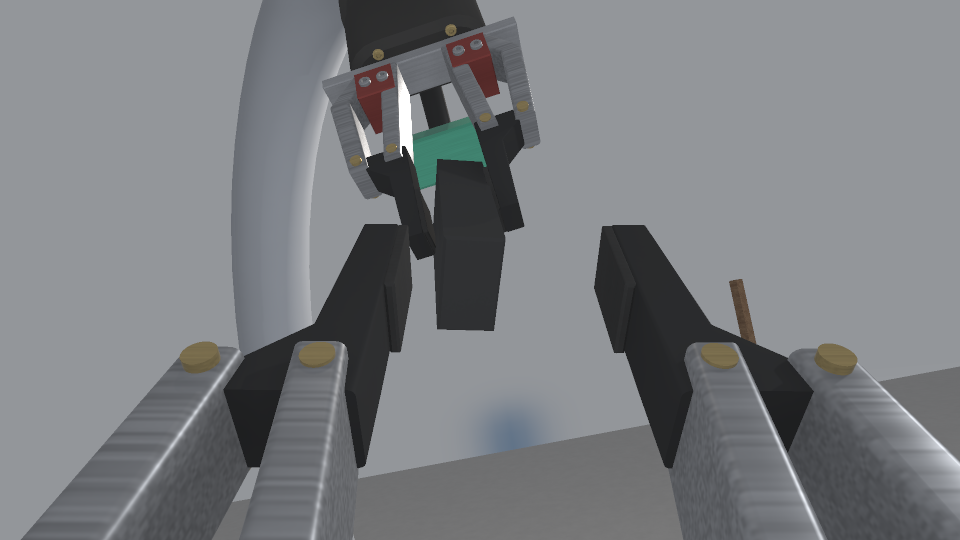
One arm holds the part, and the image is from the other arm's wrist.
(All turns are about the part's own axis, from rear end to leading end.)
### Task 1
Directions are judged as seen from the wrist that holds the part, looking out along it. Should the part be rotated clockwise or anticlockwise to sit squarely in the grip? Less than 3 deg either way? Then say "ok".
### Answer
Clockwise

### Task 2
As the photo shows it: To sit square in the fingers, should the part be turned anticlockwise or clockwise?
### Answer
Anticlockwise
